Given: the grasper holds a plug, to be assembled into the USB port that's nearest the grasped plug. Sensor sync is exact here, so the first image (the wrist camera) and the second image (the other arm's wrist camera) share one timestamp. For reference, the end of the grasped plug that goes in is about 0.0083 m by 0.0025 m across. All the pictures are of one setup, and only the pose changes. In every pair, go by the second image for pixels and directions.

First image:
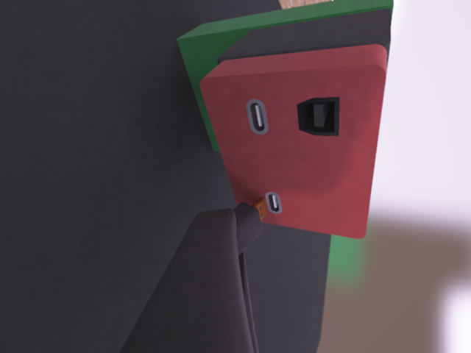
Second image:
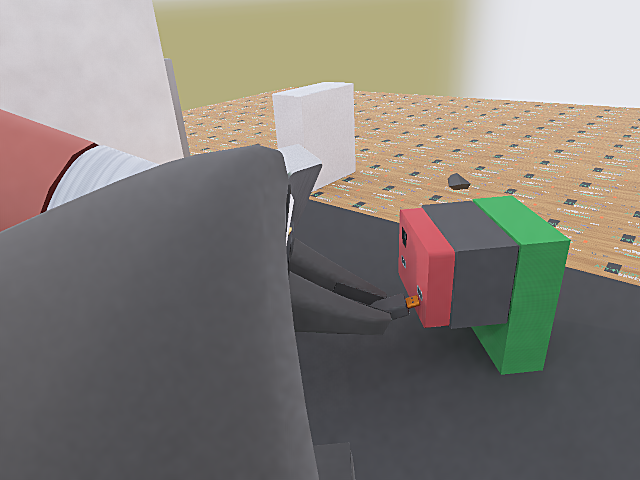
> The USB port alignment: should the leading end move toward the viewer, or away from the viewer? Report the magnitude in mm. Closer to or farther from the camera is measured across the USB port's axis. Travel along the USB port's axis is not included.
1.1 mm toward
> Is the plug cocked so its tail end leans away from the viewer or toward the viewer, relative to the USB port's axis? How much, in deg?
15 degrees away
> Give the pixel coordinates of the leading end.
[418, 300]
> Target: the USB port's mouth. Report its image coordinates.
[419, 292]

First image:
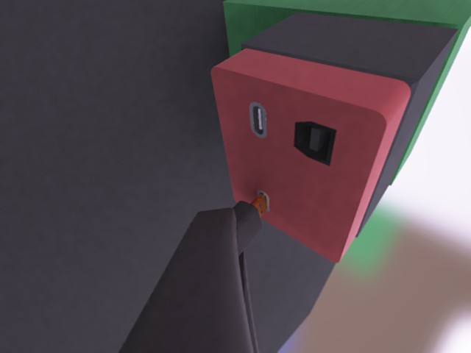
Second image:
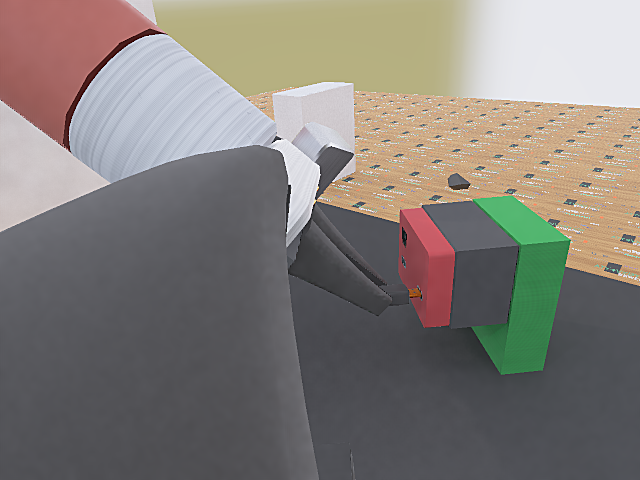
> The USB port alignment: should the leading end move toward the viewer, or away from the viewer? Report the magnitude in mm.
0.2 mm away
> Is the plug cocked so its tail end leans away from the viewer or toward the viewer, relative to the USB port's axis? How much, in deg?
0 degrees
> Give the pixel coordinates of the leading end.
[419, 292]
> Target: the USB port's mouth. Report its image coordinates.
[419, 292]

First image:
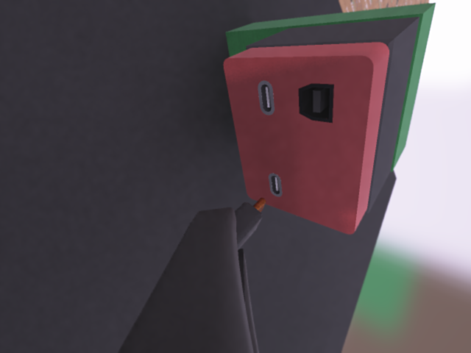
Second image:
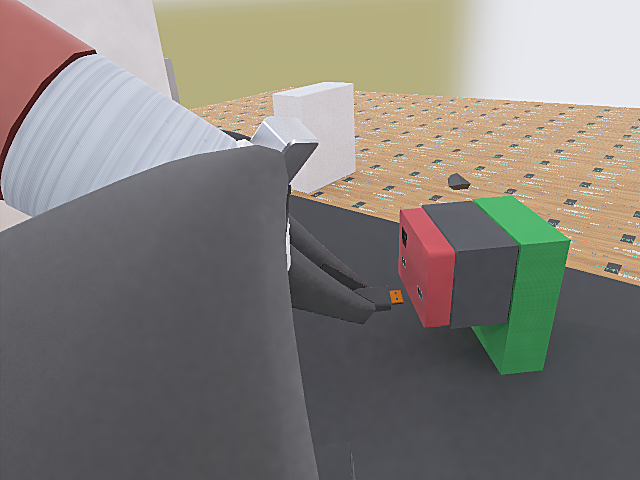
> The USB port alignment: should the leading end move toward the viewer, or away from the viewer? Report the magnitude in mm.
1.5 mm away
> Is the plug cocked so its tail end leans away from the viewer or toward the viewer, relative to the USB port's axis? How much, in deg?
0 degrees
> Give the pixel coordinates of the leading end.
[402, 296]
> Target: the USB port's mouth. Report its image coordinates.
[419, 292]

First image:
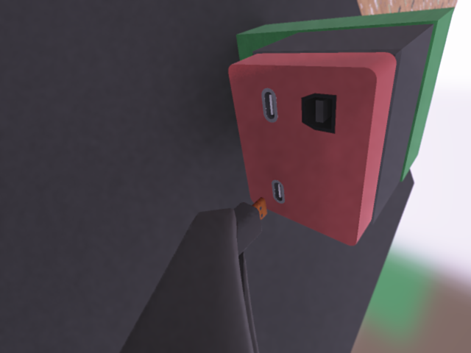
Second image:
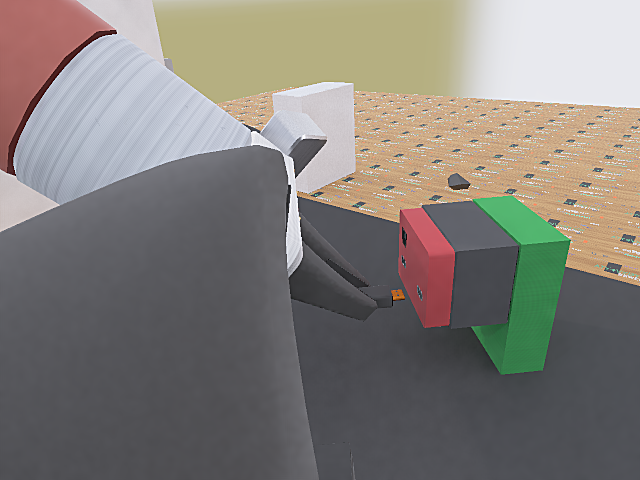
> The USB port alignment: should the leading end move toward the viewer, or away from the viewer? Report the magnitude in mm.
0.0 mm
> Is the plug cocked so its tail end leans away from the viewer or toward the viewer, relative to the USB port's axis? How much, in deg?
0 degrees
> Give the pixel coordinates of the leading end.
[403, 294]
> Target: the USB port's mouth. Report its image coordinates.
[419, 292]

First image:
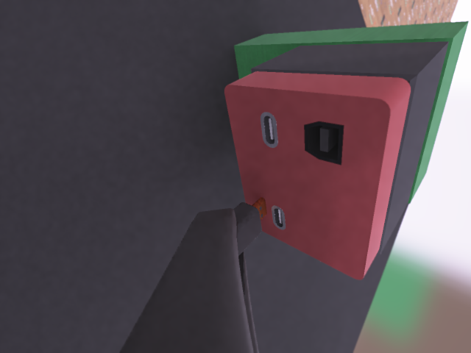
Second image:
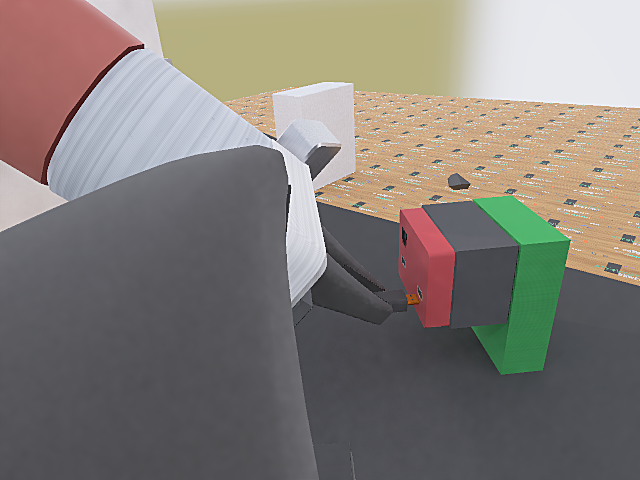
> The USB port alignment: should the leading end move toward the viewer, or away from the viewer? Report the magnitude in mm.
6.2 mm toward
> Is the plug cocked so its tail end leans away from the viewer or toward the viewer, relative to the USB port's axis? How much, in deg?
0 degrees
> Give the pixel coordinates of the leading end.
[417, 298]
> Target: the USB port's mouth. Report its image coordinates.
[419, 292]
